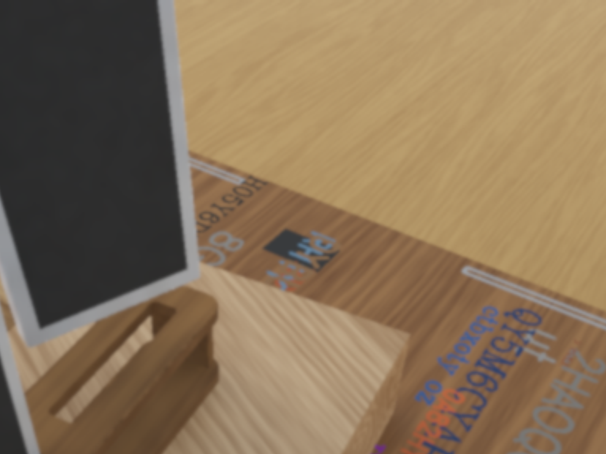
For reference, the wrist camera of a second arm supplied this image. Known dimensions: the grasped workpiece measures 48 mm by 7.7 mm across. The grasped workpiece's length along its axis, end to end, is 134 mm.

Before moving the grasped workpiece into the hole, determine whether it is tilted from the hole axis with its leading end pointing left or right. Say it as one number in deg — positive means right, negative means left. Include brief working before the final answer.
Leading end at (112, 305)
50 mm back along its center line: (75, 124)
If it were straight, that would be at (87, 121)
The difference has a component of 12.4 px left
At about 4.86 px/mm, that's 12.4 / 4.86 = 2.6 mm
Its back end leans asin(2.6 / 50) = 3° that way, so its leading end points right
Answer: 3
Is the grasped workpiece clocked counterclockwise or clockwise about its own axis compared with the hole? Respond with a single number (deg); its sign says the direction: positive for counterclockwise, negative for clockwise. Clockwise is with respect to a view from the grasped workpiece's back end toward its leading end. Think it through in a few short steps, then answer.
Across its leading end, its midline runs from (26, 340) to (192, 272)
Matched to the hole, that would run from (56, 363) to (161, 253)
So it's rolled about 30° clockwise
Answer: -30
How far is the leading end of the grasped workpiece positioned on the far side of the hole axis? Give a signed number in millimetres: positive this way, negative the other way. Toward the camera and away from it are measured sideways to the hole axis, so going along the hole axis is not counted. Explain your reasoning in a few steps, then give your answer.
Leading end at (112, 305), hole at (116, 357)
Gap along the axis ≈ 14.2 mm
Pushed straight in, it lands at (118, 346)
Its miss has a component of 11.2 px farther from the camera
Scale that way ≈ 2.57 px/mm
Offset = 11.2 / 2.57 = 4.4 mm
Answer: 4.4
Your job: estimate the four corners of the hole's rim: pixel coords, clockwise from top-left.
(153, 300), (179, 309), (73, 424), (45, 412)
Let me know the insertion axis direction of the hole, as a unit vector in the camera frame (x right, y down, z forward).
[-0.02, 0.70, 0.71]
